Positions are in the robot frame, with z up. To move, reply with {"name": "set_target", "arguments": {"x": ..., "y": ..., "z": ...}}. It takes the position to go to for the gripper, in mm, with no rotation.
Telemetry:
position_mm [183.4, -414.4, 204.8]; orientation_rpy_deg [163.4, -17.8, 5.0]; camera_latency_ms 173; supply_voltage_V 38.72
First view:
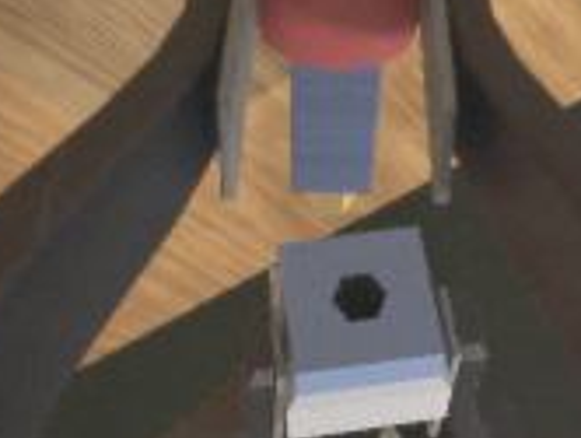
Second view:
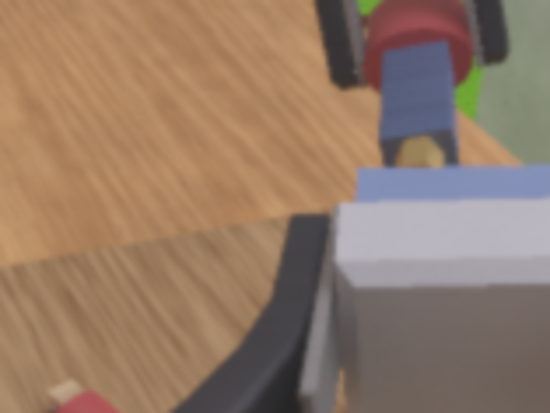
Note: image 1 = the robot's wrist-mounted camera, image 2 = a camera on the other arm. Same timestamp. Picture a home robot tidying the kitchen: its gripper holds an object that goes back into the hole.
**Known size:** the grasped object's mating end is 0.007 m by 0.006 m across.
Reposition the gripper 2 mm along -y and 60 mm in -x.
{"name": "set_target", "arguments": {"x": 123.4, "y": -416.4, "z": 204.8}}
